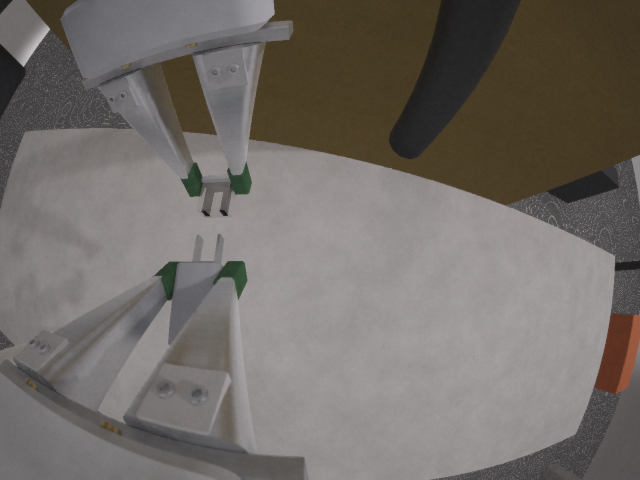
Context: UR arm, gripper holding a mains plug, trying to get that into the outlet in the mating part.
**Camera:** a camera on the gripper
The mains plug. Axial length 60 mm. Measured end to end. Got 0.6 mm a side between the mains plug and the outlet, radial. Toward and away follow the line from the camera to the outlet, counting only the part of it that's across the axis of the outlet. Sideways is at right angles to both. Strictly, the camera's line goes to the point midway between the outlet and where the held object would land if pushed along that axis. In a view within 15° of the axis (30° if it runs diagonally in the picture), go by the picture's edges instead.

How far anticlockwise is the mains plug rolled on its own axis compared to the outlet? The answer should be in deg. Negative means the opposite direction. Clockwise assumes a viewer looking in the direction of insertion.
0

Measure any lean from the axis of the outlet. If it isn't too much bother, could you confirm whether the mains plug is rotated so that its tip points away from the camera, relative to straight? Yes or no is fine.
Yes

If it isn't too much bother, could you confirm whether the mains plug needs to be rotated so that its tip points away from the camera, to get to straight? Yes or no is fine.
No

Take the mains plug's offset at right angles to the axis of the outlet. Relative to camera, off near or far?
Near

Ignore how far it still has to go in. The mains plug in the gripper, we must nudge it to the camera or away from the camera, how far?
Away from the camera, 17 mm.

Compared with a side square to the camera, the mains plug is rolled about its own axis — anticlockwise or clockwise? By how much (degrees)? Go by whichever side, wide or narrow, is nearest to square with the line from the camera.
26 degrees anticlockwise
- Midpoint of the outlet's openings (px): (214, 213)
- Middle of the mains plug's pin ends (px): (210, 236)
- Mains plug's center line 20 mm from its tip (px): (205, 271)
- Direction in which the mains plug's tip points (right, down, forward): [-0.02, -0.90, 0.43]
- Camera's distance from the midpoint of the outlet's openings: 17.0 cm

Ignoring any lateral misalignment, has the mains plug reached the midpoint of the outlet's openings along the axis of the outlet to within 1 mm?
No
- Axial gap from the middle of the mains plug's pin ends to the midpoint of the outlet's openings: 21 mm
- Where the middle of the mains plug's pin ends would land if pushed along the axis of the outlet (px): (216, 201)
